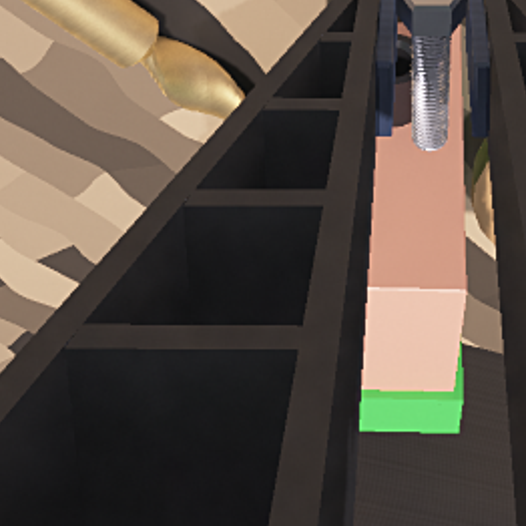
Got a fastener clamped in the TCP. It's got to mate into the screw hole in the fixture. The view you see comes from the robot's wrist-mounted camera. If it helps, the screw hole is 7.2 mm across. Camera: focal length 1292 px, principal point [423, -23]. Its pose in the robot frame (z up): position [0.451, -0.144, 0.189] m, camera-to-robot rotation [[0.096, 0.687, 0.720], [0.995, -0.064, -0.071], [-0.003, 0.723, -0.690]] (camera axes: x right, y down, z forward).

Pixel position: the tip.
[429, 137]
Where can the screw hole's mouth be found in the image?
[393, 58]
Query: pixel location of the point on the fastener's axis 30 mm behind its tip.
[431, 15]
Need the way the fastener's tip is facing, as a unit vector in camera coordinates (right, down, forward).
[-0.01, 0.67, 0.74]
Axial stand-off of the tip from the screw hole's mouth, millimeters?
14.3 mm
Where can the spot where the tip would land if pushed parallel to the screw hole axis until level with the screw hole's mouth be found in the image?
[425, 187]
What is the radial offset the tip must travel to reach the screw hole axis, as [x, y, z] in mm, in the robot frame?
[-0.8, -6.0, -28.4]
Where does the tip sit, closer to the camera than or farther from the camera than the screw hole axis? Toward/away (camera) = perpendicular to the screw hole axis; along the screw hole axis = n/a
Closer
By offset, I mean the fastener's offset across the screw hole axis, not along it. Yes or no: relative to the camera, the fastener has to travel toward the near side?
No
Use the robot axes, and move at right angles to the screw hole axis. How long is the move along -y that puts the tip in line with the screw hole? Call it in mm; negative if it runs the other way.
6.0
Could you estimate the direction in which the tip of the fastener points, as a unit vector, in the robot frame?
[0.99, -0.10, -0.02]
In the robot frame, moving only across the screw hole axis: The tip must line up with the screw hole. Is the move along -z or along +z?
-z
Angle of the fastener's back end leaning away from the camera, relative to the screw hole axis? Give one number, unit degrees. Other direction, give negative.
-1
